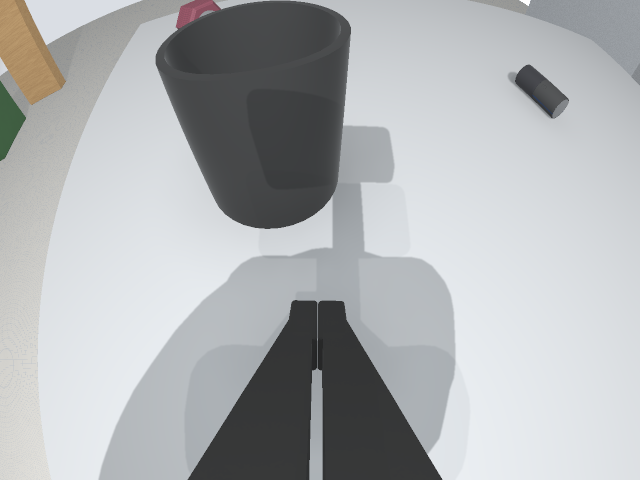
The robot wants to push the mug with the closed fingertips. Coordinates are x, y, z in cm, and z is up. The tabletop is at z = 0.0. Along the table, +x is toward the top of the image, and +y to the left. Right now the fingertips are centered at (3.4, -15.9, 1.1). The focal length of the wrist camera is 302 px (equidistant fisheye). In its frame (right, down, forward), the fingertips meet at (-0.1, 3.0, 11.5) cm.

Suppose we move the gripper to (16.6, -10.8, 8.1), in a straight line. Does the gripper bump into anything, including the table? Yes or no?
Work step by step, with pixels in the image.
Path of the gripper's tip: (317, 316) to (218, 2)
Height above the table: 1.1 cm to 8.1 cm
After 4.9 cm, a finger hits the mug at (254, 180).
Answer: Yes

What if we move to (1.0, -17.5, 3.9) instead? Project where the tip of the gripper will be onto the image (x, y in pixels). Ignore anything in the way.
(373, 373)

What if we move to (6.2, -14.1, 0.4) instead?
(277, 259)
